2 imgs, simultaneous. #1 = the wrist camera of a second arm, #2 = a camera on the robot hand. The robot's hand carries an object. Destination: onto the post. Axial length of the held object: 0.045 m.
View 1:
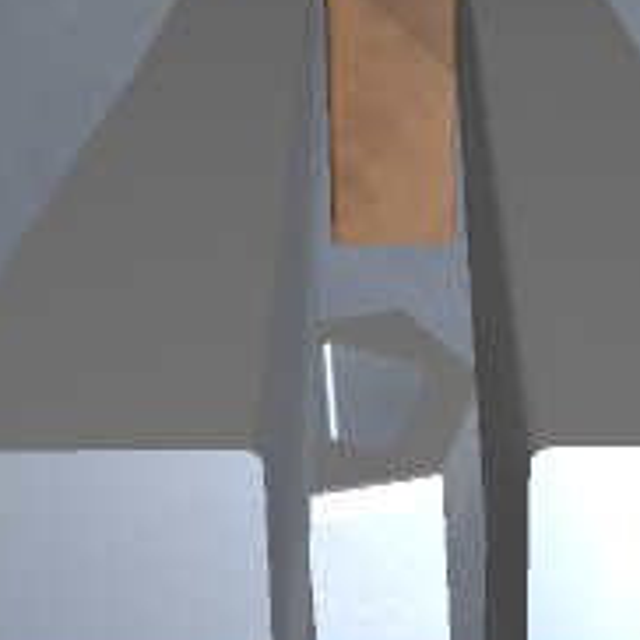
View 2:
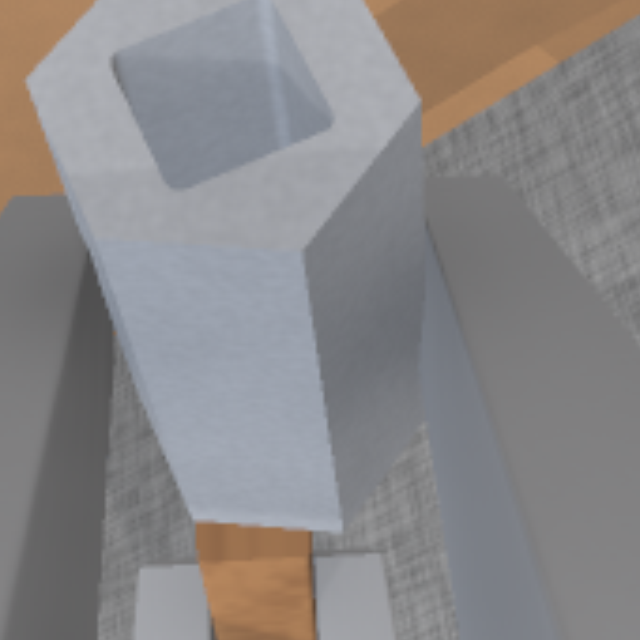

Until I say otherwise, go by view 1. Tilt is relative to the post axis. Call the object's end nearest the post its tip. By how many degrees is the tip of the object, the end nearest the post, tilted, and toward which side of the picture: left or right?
2° to the left
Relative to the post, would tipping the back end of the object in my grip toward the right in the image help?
No
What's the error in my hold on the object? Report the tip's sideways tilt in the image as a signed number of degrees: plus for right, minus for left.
-2°
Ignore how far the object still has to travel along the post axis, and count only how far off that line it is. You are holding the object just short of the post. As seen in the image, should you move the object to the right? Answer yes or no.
Yes
